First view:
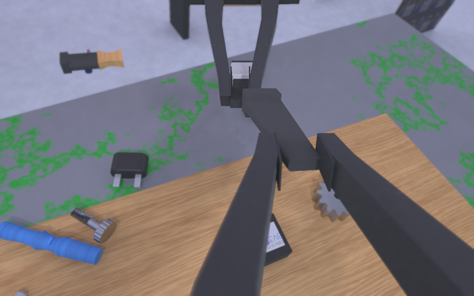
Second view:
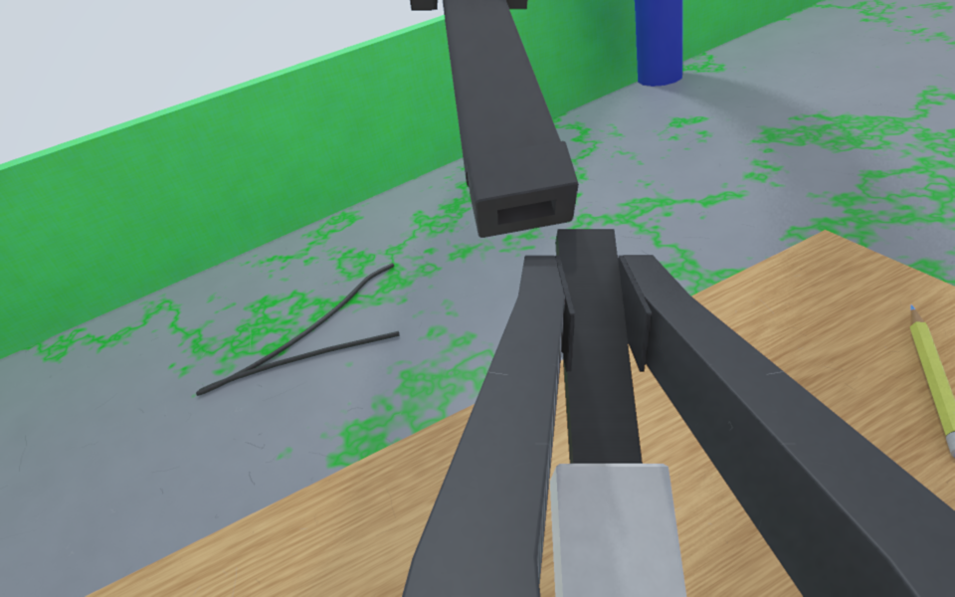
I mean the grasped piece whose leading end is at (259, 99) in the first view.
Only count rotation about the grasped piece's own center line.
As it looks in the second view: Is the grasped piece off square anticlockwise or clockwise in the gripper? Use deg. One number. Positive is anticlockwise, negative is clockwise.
+2
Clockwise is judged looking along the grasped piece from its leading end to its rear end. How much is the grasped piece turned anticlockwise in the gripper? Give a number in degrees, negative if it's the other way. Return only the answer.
+2
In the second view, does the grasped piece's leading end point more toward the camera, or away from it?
Toward
